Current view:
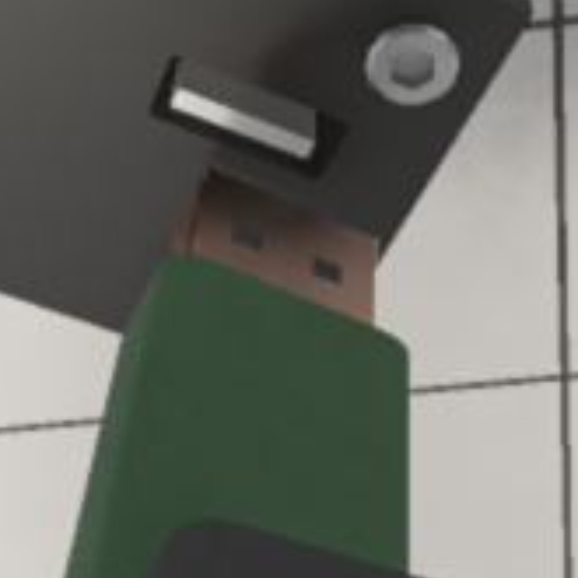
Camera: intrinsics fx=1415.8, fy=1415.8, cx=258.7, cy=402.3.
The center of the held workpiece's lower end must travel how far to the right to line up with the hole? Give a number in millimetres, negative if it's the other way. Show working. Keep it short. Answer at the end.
Tip at [278, 227], hole at [248, 119]
Gap along the axis ≈ 5.4 mm
Pushed straight in, it lands at [280, 179]
Its miss has a component of 35.0 px to the right
Scale that way ≈ 15.27 px/mm
Offset = 35.0 / 15.27 = 2.3 mm
Answer: -2.3
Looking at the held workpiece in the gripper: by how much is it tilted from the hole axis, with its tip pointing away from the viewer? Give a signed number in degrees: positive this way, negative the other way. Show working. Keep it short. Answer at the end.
If it were straight, the held workpiece would be seen about 36° from end-on
It's seen about 35° from end-on
Its back end leans 36 - 35 = 1° toward the viewer, so its tip points away from the viewer
Answer: 1
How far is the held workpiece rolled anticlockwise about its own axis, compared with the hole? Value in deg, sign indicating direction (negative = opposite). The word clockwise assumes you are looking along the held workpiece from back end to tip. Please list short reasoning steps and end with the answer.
Across its tip, its midline runs from [191, 190] to [362, 262]
Matched to the hole, that would run from [191, 191] to [362, 261]
So it's rolled about 1° clockwise
Answer: -1
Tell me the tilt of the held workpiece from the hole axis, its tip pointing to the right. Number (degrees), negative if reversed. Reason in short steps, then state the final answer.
Tip at [278, 227]
20 mm back along its center line: [252, 442]
If it were straight, that would be at [269, 447]
The difference has a component of 17.5 px to the left
At about 18.73 px/mm, that's 17.5 / 18.73 = 0.9 mm
Its back end leans asin(0.9 / 20) = 3° that way, so its tip points to the right
Answer: 3
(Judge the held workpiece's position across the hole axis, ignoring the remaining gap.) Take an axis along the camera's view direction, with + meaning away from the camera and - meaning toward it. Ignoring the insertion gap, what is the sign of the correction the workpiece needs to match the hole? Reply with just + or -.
-
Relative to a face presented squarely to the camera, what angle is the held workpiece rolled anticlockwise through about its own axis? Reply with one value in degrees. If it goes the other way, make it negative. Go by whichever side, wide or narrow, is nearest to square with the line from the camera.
-19
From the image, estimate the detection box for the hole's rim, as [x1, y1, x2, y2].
[145, 53, 351, 181]
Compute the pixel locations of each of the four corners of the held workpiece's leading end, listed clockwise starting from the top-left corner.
[205, 163], [378, 237], [346, 287], [178, 217]
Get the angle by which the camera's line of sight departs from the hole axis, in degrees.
32 degrees
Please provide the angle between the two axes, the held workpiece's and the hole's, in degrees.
3 degrees
